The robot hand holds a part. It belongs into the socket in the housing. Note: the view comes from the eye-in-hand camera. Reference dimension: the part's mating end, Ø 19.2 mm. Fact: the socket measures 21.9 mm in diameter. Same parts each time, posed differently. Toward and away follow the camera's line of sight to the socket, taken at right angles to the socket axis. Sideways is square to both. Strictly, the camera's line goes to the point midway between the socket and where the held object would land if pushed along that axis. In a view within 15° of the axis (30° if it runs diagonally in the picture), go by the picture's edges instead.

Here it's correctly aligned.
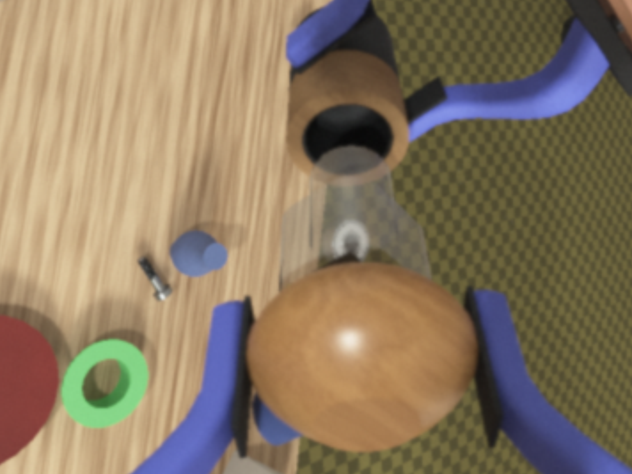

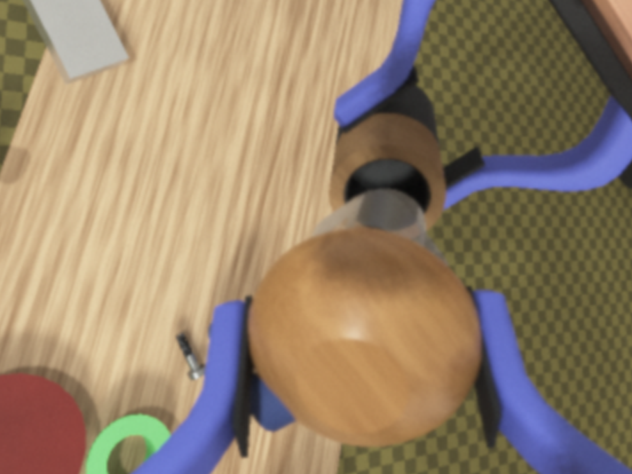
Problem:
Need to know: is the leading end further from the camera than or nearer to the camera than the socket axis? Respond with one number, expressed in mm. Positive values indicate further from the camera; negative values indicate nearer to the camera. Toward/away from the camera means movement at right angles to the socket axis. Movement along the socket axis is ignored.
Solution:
-1.0

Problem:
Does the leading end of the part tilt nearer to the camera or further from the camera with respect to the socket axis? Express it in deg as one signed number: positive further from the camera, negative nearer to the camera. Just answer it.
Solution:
11.2
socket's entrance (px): (387, 196)
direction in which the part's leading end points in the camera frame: [0.17, -0.31, 0.94]

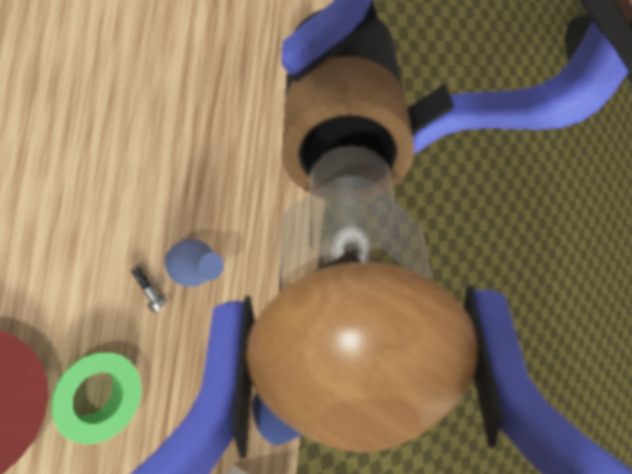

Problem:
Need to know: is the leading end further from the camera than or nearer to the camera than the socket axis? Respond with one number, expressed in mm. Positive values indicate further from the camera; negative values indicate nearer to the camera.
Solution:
4.8

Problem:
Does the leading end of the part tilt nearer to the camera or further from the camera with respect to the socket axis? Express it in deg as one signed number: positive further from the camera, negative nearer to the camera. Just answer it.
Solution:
0.0
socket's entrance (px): (347, 154)
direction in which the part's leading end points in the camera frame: [-0.02, -0.63, 0.77]

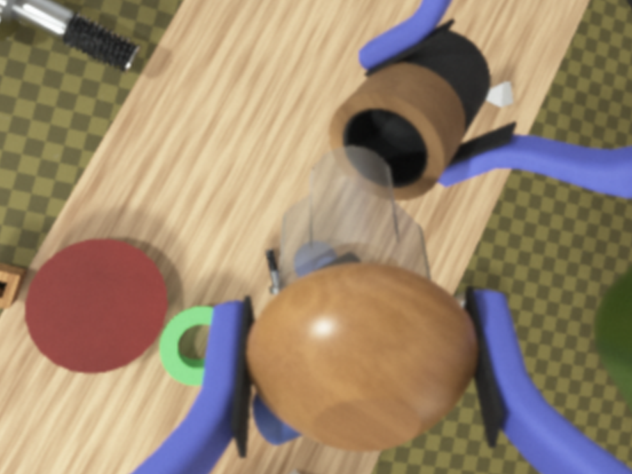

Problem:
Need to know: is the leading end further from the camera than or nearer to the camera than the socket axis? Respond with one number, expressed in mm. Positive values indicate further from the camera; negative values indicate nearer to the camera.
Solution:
1.4
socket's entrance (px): (384, 149)
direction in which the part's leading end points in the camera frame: [-0.02, -0.63, 0.77]

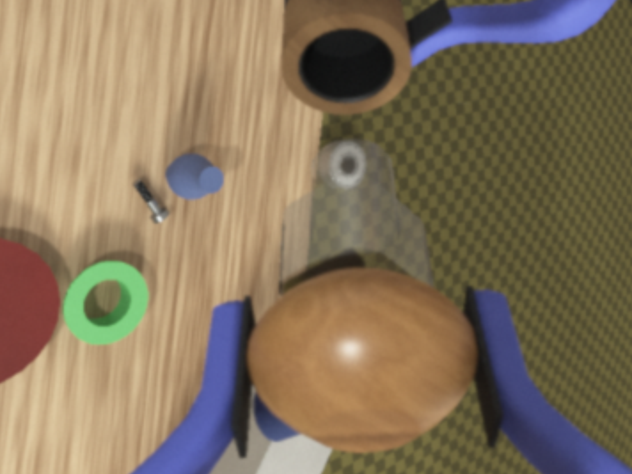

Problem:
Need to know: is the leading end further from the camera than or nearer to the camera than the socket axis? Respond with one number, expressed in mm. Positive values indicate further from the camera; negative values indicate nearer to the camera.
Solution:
13.6

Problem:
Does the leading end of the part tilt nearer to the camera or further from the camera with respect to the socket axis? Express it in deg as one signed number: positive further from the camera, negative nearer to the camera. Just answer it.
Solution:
2.7
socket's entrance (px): (346, 67)
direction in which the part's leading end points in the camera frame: [-0.02, -0.70, 0.72]

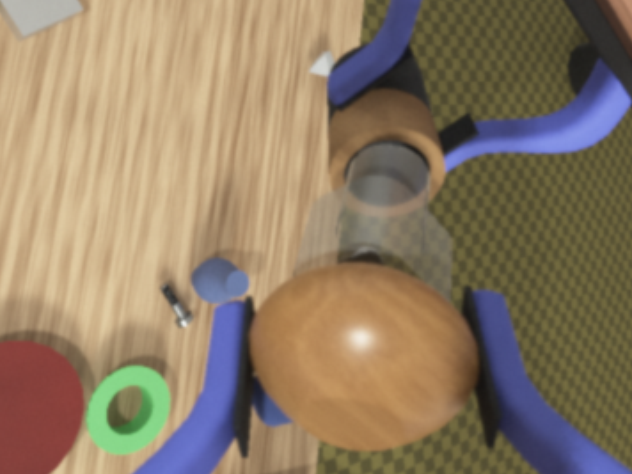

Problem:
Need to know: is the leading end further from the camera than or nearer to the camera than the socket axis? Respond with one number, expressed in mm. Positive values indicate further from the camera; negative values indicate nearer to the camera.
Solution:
-13.6

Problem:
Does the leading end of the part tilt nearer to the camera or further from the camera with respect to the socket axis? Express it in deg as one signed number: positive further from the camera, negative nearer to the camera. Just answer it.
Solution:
-2.1
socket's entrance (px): (387, 174)
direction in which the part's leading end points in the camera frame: [0.17, -0.65, 0.74]

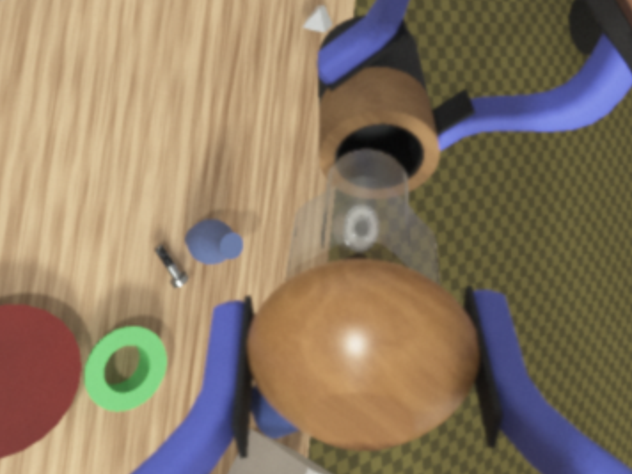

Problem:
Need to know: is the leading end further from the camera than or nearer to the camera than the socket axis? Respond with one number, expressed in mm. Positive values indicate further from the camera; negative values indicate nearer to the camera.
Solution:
-5.5

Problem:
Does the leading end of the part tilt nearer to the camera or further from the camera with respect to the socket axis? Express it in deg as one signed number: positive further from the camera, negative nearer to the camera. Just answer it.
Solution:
5.4
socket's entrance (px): (379, 157)
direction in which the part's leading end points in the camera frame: [0.06, -0.61, 0.79]

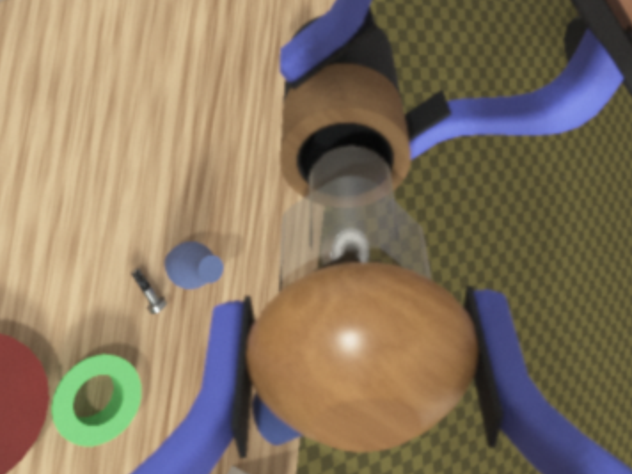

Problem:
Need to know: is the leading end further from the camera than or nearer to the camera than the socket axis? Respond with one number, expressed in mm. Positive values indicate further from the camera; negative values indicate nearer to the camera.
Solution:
2.7

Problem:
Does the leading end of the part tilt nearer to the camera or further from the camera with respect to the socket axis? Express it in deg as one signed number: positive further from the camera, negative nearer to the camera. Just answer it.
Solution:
0.0
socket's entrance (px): (345, 161)
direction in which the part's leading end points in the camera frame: [-0.02, -0.63, 0.77]
